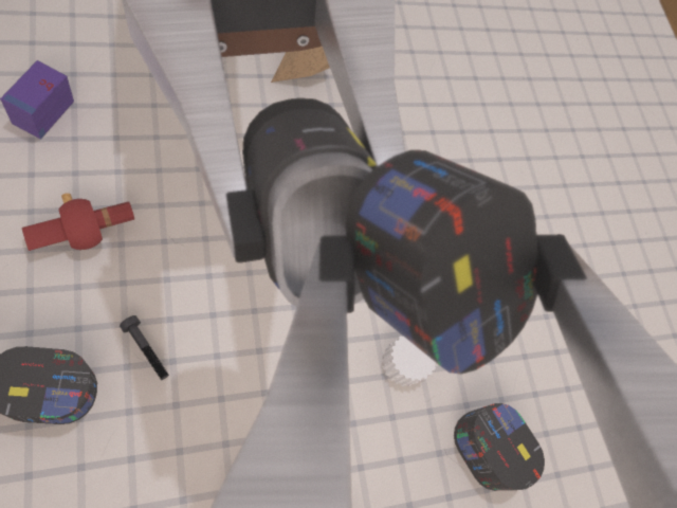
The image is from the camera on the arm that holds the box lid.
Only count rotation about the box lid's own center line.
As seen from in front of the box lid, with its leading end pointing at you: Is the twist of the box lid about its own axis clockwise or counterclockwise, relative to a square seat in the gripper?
Clockwise
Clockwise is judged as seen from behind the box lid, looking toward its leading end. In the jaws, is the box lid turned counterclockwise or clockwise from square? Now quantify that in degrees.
Counterclockwise, 16 degrees
